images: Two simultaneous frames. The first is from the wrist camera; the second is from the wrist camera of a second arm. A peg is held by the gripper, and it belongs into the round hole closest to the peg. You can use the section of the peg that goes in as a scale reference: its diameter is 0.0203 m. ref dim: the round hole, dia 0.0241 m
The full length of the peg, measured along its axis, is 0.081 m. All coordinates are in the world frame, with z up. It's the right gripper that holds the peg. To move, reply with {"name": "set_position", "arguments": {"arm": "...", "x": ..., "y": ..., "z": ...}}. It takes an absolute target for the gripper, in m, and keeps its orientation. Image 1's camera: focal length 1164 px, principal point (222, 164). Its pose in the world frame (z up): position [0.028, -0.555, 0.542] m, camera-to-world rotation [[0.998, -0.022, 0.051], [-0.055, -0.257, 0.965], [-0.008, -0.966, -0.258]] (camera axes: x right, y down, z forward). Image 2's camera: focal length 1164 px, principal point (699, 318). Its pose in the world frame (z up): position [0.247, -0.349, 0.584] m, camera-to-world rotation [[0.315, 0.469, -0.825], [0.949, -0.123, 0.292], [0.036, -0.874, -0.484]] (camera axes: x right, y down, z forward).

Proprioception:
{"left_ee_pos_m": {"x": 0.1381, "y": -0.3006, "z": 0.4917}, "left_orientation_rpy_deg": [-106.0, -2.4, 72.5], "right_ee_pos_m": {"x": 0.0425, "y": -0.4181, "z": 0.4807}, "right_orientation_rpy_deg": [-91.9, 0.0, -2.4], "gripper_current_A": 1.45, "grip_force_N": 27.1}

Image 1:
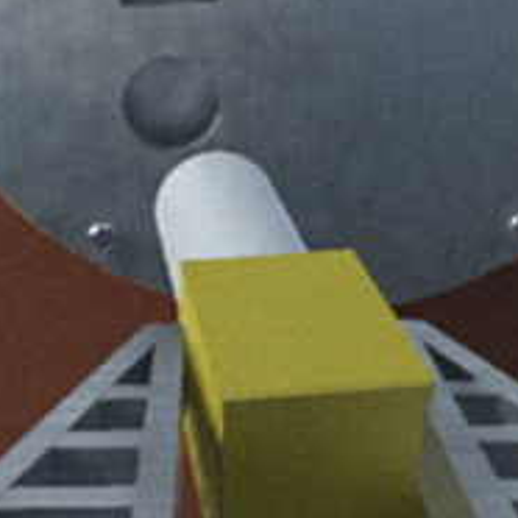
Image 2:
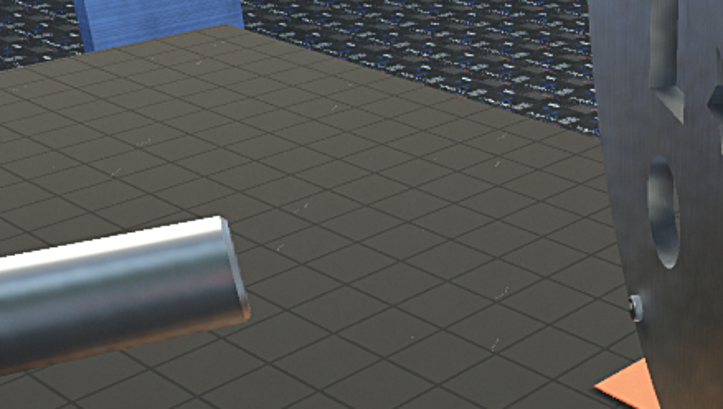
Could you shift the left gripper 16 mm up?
{"name": "set_position", "arguments": {"arm": "left", "x": 0.1381, "y": -0.3006, "z": 0.5077}}

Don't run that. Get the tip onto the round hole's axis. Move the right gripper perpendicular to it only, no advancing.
{"name": "set_position", "arguments": {"arm": "right", "x": 0.0362, "y": -0.4181, "z": 0.4805}}
